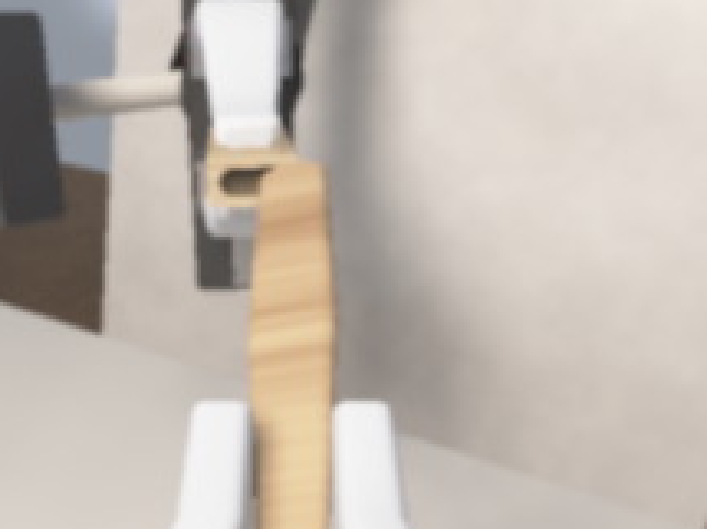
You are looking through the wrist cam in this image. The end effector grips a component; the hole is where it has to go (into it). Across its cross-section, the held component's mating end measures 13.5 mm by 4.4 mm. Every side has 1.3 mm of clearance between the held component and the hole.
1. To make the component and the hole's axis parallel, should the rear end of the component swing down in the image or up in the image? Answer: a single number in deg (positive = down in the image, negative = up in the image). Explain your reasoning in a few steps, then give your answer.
Leading end at [293, 169]
50 mm back along its center line: [293, 317]
If it were straight, that would be at [322, 245]
The difference has a component of 75.9 px down in the image
At about 6.41 px/mm, that's 75.9 / 6.41 = 11.8 mm
Its rear end leans asin(11.8 / 50) = 14° that way, so its leading end points up in the image
=> -14
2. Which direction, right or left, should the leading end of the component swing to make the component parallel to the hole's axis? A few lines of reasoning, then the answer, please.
Leading end at [293, 169]
50 mm back along its center line: [293, 317]
If it were straight, that would be at [322, 245]
The difference has a component of 27.7 px left
At about 6.83 px/mm, that's 27.7 / 6.83 = 4.1 mm
Its rear end leans asin(4.1 / 50) = 5° that way, so its leading end points right
=> left
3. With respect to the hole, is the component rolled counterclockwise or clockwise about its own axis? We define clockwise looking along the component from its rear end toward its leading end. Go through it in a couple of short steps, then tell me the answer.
Across its leading end, its midline runs from [274, 173] to [313, 165]
Matched to the hole, that would run from [273, 169] to [313, 169]
So it's rolled about 13° counterclockwise
=> counterclockwise
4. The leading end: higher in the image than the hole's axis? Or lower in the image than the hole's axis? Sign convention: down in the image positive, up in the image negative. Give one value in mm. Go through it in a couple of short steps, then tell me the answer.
Leading end at [293, 169], hole at [253, 181]
Gap along the axis ≈ 22.1 mm
Pushed straight in, it lands at [285, 148]
Its miss has a component of 32.6 px up in the image
Scale that way ≈ 4.3 px/mm
Offset = 32.6 / 4.3 = 7.6 mm
=> -7.6
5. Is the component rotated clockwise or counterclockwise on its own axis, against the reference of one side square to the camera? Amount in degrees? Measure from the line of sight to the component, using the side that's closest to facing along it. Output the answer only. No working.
counterclockwise, 13°
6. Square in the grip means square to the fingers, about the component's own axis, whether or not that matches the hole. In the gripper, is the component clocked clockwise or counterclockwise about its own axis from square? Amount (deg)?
counterclockwise, 13°
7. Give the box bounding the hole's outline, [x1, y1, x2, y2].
[218, 166, 287, 196]
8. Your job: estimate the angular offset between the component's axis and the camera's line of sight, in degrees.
26°
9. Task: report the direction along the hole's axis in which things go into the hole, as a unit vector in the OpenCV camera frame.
[-0.07, -0.35, 0.93]
